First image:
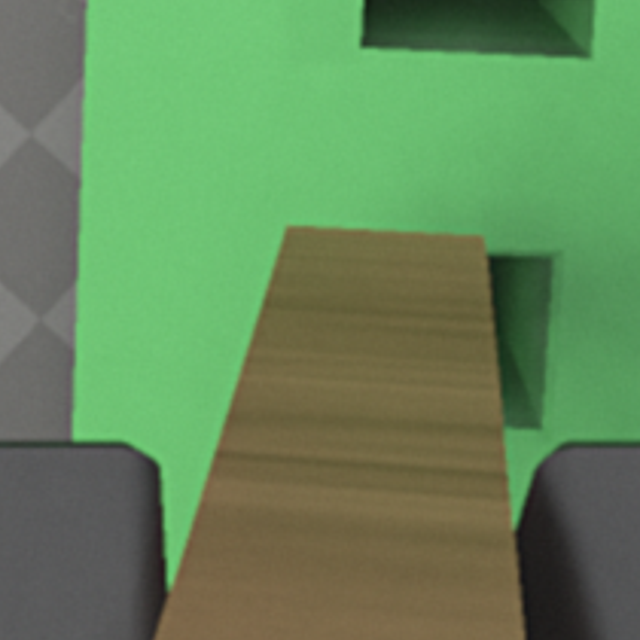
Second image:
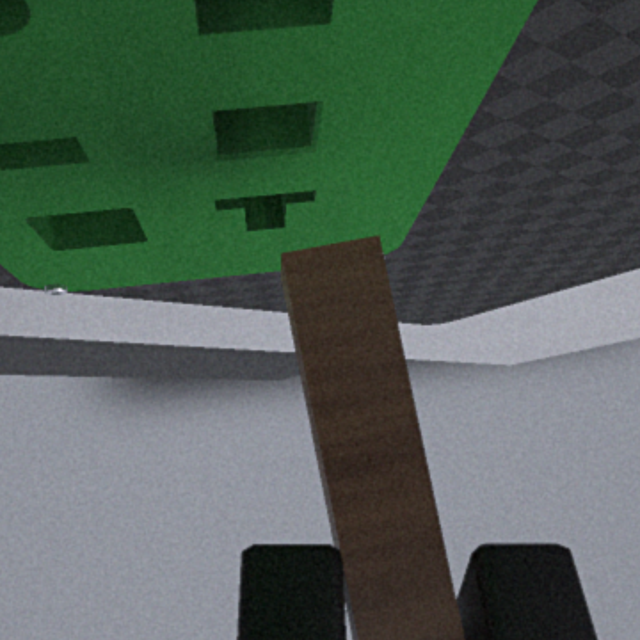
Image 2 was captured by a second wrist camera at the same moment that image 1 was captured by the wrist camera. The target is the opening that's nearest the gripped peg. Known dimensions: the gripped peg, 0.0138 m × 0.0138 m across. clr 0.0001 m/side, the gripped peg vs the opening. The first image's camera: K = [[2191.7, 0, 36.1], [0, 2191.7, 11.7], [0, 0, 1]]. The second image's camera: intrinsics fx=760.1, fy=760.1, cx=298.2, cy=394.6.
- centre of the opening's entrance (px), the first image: (457, 341)
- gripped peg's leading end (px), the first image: (381, 325)
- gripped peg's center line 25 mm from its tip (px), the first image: (370, 432)
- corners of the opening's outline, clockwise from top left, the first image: (372, 249), (554, 259), (543, 433), (362, 422)
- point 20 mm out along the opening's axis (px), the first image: (483, 425)
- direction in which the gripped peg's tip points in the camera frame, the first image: [0.18, -0.12, 0.98]
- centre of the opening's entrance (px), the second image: (265, 133)
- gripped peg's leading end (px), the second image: (327, 257)
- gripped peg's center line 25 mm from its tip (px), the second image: (361, 425)
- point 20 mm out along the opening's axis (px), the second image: (281, 270)
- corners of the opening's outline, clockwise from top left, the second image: (211, 113), (318, 104), (311, 150), (218, 159)
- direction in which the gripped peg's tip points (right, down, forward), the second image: [-0.19, -0.98, 0.09]
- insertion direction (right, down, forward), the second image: [-0.12, -0.99, 0.11]
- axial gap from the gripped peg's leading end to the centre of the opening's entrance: 17 mm
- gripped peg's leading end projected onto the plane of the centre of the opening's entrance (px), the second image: (313, 147)
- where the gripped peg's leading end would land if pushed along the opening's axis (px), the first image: (369, 264)
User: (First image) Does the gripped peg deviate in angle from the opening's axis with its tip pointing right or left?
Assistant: right
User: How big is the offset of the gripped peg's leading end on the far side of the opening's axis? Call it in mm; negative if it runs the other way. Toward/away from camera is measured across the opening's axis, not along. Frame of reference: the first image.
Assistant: -8
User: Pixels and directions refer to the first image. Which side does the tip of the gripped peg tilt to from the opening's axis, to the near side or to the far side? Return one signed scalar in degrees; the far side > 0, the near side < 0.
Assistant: 2.5
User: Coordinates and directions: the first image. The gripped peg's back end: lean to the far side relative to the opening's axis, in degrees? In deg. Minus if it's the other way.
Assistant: -2.5
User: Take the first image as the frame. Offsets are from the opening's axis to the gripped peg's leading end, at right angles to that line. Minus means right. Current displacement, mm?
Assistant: 5 mm
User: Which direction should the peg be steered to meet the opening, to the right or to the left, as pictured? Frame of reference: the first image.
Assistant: It should be steered to the right.
